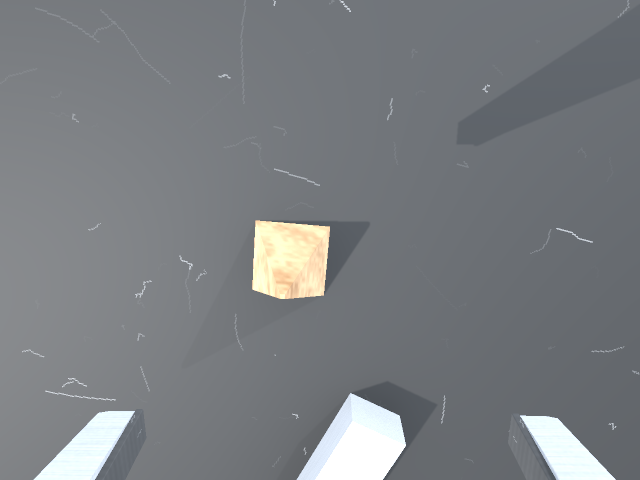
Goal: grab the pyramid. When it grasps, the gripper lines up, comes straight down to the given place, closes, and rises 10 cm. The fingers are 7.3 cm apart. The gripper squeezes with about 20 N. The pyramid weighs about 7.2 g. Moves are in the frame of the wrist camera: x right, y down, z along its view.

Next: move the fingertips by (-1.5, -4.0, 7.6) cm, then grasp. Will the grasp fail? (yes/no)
yes
